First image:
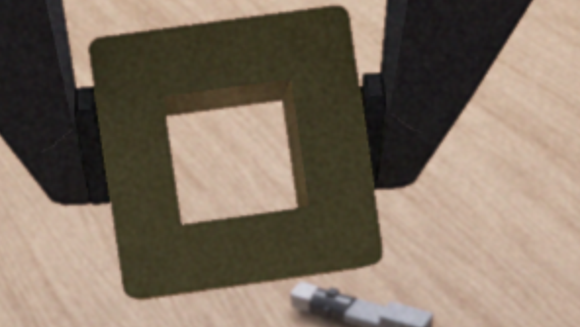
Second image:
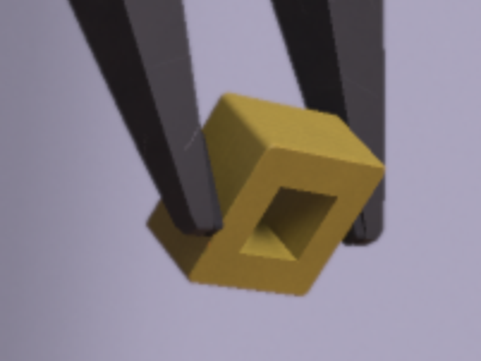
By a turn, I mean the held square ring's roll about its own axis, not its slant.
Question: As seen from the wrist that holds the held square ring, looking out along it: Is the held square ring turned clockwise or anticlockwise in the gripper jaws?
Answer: anticlockwise
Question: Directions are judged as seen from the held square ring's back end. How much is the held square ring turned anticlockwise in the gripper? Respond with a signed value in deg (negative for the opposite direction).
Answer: 5.2
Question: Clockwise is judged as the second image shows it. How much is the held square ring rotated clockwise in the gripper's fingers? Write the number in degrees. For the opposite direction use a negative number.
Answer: 5.2
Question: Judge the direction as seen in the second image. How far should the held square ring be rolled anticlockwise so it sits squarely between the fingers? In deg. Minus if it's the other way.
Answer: 5.2
